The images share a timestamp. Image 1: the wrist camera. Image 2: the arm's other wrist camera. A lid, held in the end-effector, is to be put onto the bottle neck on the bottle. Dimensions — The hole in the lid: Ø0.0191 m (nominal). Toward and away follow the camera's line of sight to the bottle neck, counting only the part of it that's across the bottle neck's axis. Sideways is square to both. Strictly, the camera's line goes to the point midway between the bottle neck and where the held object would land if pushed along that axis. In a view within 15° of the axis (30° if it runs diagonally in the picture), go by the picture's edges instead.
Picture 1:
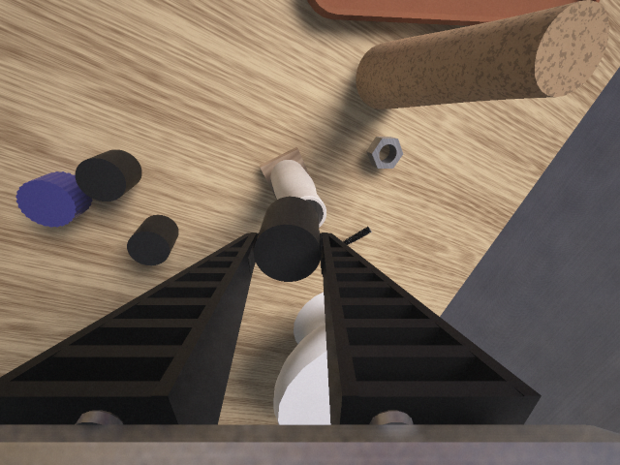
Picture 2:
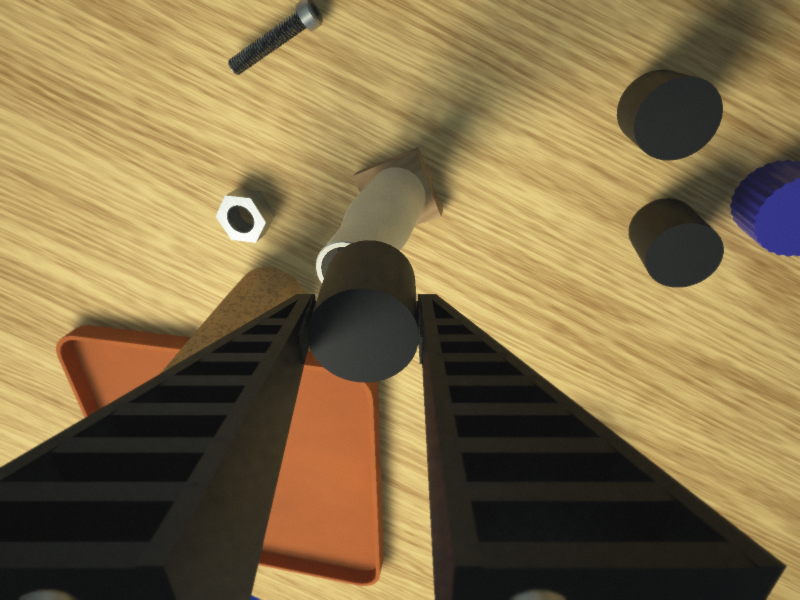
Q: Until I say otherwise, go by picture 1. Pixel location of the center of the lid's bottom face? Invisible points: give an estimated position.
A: (291, 221)

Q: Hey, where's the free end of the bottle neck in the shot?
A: (307, 215)

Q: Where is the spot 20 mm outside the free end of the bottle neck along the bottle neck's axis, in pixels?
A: (317, 234)

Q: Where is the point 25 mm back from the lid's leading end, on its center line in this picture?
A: (287, 253)

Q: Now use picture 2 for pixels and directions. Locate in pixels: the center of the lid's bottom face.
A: (370, 282)

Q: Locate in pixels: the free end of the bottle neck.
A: (346, 271)

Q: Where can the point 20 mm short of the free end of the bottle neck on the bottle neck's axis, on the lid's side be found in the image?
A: (321, 309)

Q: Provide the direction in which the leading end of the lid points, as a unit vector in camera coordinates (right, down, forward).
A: [0.00, -0.47, 0.88]

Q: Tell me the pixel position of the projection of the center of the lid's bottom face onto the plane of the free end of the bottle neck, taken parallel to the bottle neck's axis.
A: (375, 272)

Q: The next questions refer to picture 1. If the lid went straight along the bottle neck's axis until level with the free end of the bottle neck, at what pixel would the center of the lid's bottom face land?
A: (289, 217)

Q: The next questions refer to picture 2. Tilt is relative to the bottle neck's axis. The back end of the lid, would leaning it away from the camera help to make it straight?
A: Yes

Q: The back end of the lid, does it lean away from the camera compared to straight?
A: No

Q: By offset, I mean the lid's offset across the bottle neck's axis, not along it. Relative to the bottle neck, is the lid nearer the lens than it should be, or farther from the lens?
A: Nearer

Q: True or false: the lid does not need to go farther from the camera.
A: False

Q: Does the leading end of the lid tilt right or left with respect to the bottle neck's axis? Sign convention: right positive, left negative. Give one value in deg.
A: -8.9

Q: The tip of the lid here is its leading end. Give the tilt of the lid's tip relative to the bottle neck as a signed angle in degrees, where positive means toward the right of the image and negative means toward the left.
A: -8.9°
